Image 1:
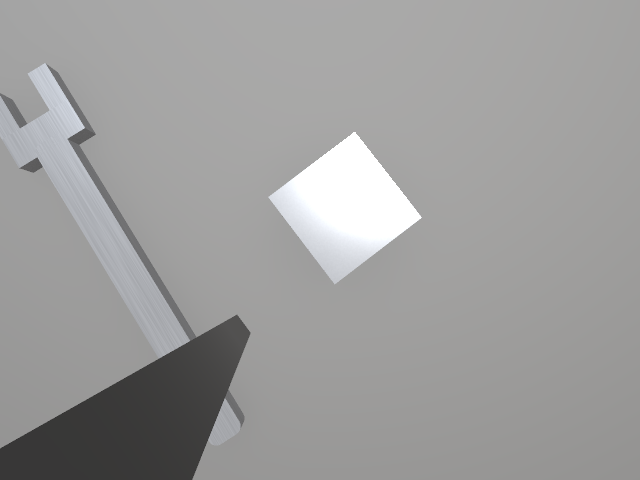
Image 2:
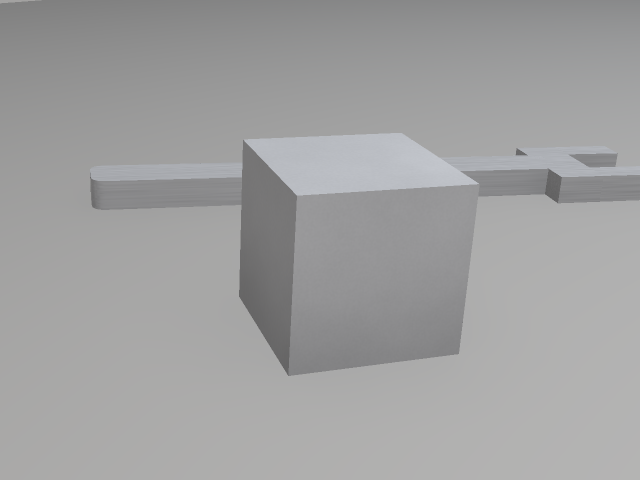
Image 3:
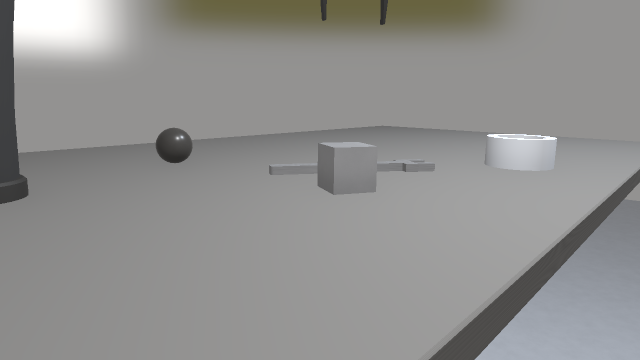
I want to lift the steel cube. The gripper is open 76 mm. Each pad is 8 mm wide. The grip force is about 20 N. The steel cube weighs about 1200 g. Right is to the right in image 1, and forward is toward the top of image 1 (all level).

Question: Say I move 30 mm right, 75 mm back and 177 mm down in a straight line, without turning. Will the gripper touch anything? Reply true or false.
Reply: false
